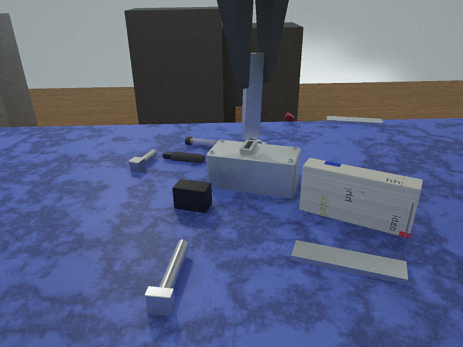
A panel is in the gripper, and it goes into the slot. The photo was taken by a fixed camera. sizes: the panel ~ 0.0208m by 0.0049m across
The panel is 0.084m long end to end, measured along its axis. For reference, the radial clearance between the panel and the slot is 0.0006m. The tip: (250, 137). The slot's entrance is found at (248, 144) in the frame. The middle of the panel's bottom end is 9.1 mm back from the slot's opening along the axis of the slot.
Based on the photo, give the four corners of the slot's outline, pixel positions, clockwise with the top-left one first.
(248, 140), (253, 141), (248, 148), (243, 148)
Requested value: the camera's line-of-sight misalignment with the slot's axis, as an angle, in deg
68
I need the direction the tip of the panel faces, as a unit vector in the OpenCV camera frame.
[-0.02, 0.93, 0.37]
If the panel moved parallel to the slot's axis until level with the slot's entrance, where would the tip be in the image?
(250, 145)
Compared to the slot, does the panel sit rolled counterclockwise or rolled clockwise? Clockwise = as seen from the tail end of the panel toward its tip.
clockwise
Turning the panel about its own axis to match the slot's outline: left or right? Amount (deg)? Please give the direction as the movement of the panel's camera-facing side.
35° right
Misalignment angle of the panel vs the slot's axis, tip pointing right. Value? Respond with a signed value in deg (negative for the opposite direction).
-2
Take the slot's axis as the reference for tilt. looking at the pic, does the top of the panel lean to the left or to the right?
right
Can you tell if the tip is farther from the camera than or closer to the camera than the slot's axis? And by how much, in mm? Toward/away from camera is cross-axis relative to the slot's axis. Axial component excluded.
Unclear from this view: probably between 10.0 mm closer and 2.0 mm farther. I'd look again from closer, or from another side.
